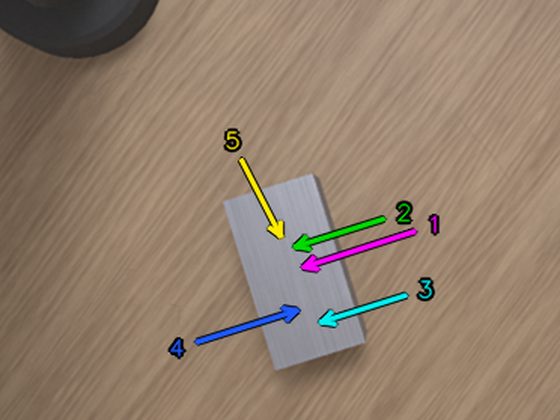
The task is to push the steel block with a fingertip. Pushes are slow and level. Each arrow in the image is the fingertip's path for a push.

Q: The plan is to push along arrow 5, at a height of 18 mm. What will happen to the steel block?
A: It slides along with almost no turn.
